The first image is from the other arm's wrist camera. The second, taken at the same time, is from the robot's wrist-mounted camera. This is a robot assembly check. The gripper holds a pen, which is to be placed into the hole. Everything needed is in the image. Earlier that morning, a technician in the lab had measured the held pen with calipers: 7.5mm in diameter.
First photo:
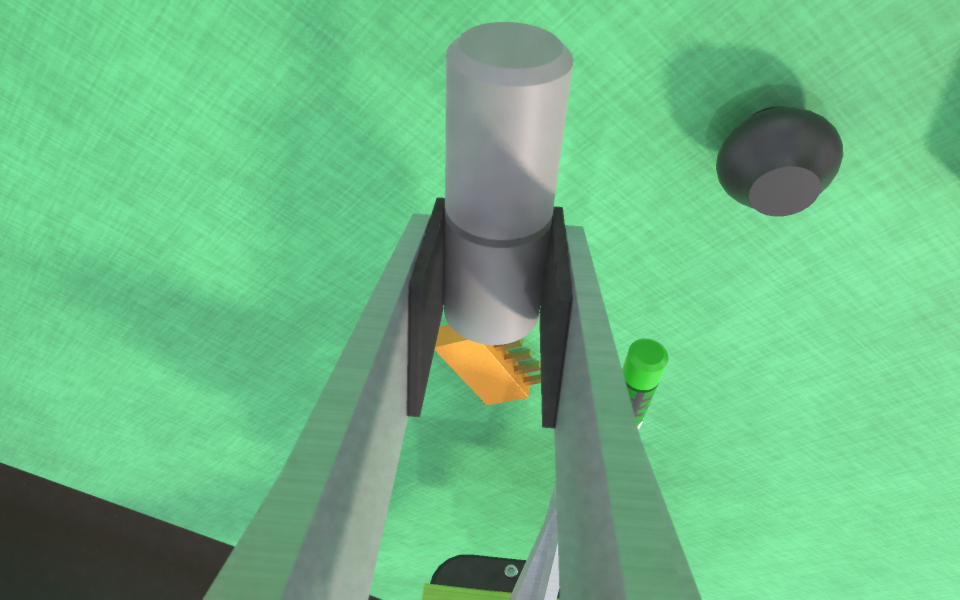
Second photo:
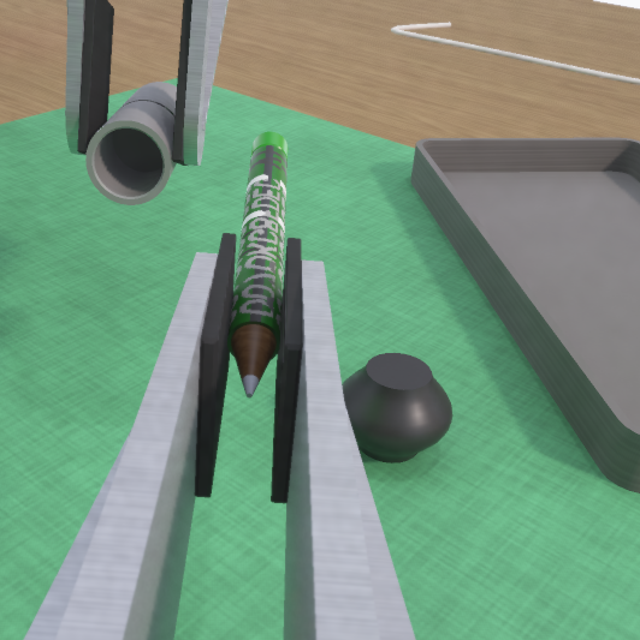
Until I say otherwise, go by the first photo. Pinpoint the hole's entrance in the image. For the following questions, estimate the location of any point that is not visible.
(491, 309)

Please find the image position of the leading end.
(649, 352)

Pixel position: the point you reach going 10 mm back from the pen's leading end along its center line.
(638, 379)

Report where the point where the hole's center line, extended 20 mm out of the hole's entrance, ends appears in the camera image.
(486, 376)

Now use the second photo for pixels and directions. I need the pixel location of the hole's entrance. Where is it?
(128, 163)

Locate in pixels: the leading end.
(270, 147)

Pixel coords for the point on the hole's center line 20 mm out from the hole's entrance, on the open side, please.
(110, 188)

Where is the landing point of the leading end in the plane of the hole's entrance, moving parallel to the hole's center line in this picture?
(270, 145)

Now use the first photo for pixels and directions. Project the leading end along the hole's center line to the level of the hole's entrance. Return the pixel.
(650, 347)

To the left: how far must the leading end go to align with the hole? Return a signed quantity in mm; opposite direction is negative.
30.6

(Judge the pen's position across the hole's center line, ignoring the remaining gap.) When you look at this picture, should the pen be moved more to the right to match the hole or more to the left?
left

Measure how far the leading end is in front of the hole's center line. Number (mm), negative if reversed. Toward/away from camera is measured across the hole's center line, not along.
2.3

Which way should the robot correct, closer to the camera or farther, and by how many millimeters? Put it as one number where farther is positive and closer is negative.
+2.3 mm

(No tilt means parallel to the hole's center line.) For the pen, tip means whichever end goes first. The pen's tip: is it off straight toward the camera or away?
Toward, by 9°.

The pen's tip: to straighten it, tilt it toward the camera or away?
Away, by 9°.
